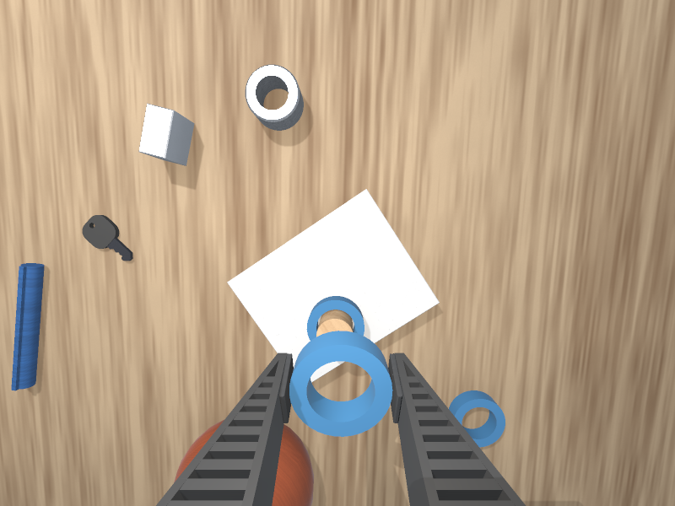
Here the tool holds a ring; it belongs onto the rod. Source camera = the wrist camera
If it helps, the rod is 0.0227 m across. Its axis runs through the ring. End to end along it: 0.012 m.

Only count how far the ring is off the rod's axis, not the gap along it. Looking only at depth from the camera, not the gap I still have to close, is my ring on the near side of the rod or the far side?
It's on the near side.

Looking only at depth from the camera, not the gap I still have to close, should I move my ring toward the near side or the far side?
Toward the far side.

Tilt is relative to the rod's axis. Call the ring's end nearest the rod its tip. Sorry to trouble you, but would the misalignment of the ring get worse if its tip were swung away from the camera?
No

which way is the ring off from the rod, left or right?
right
